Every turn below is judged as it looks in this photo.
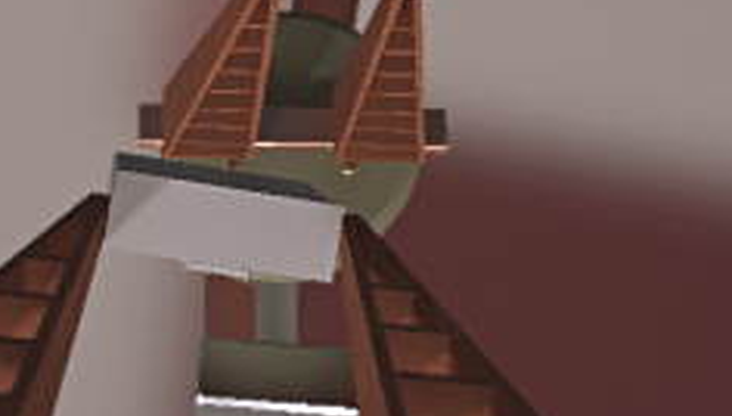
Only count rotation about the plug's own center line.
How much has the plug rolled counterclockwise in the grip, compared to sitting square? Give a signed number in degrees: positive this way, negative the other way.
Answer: -6.2
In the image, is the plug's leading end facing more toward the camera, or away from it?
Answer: away
